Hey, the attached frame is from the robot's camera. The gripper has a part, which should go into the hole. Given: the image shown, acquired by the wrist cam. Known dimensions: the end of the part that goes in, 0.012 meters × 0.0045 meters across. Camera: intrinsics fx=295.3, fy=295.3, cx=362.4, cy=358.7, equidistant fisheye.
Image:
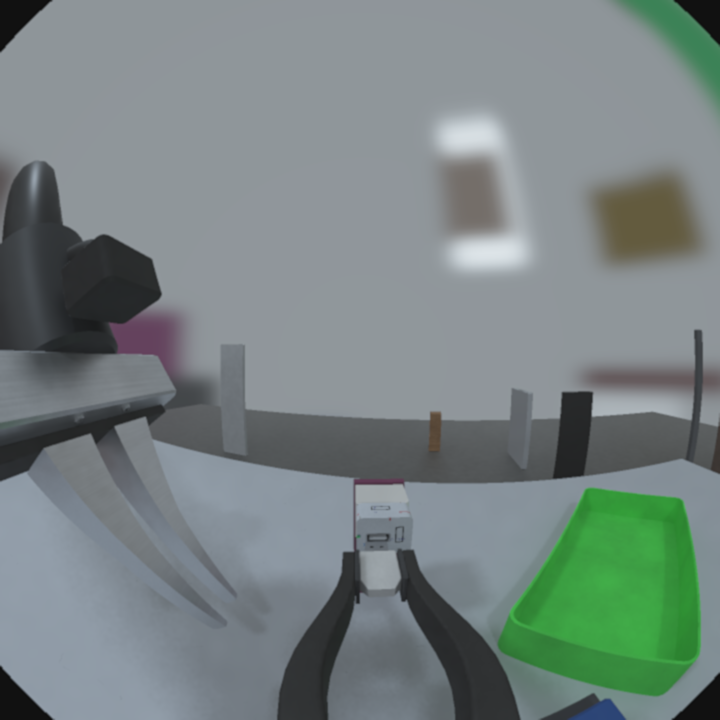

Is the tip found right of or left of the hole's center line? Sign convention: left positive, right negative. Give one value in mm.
1.7

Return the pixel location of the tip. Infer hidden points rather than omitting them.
(375, 544)

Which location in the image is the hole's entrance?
(378, 538)

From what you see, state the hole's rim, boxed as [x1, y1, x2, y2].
[366, 534, 389, 541]

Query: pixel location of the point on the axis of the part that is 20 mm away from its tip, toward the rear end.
(378, 565)

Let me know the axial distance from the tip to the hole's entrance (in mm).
6.3

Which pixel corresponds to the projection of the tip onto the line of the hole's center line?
(378, 544)

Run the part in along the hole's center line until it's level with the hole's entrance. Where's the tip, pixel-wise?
(375, 538)
